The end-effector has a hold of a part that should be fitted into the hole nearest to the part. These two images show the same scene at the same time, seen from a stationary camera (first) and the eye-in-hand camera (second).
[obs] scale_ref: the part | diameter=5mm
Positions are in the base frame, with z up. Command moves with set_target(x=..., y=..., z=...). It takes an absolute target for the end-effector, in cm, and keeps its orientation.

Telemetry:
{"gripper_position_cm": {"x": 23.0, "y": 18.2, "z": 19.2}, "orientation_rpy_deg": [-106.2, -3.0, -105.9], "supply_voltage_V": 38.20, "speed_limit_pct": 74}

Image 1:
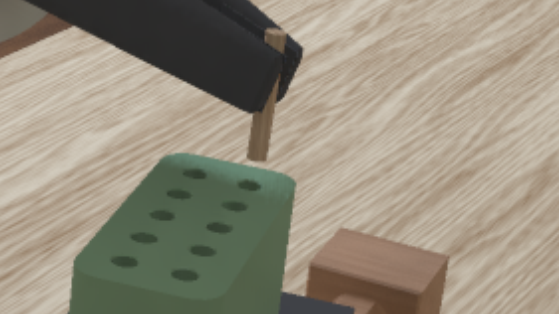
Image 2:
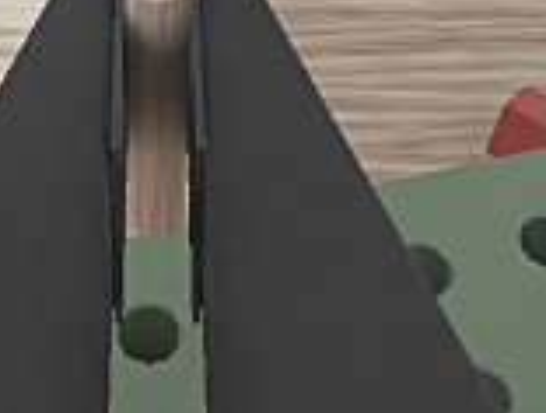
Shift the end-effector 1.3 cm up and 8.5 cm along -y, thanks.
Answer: set_target(x=23.0, y=9.7, z=20.5)
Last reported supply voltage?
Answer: 38.20 V
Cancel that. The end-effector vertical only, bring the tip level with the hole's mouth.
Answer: set_target(x=23.0, y=18.2, z=17.8)
